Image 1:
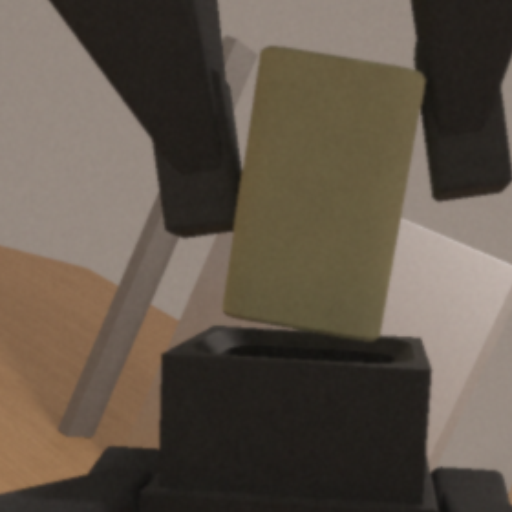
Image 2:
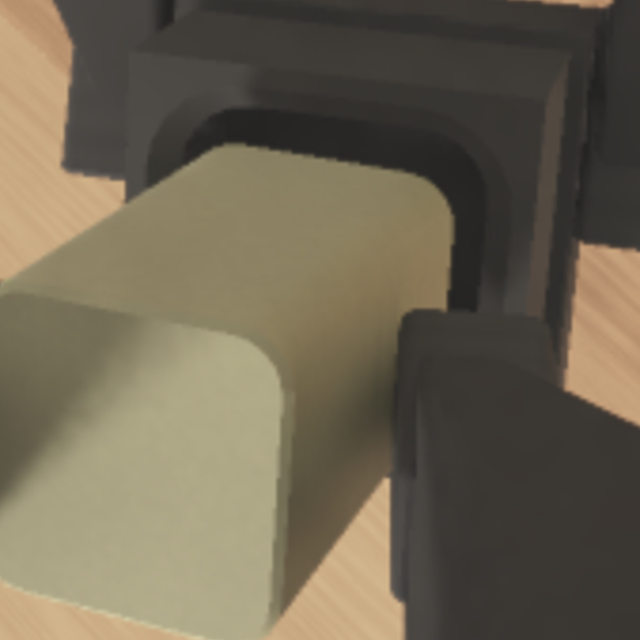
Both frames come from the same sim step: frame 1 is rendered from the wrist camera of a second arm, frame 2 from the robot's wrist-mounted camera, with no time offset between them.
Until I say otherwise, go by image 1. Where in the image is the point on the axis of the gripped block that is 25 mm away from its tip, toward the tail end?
(340, 105)

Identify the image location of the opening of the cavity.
(308, 344)

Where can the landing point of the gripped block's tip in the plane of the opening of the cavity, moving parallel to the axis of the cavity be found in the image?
(304, 344)

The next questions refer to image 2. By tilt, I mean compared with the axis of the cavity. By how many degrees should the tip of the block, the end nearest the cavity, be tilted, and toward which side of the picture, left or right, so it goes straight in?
6° to the left

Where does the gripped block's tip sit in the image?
(316, 286)

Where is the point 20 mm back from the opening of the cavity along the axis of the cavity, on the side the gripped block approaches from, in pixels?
(235, 393)

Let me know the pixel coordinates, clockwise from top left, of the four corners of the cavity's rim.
(175, 105), (489, 144), (462, 444), (163, 394)

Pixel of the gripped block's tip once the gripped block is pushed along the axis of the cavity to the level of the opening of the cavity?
(325, 272)

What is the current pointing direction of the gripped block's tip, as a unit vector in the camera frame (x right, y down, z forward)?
[0.36, -0.22, 0.91]

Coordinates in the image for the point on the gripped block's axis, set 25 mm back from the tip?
(152, 438)

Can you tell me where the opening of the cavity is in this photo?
(319, 274)

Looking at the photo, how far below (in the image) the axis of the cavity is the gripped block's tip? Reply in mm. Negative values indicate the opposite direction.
-0.2

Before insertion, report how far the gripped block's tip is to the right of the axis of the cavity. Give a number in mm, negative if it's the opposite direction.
+0.5

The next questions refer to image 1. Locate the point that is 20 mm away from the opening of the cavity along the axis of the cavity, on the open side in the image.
(316, 171)

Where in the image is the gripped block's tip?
(305, 321)

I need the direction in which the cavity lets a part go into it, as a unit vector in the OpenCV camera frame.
[-0.05, 0.99, 0.13]
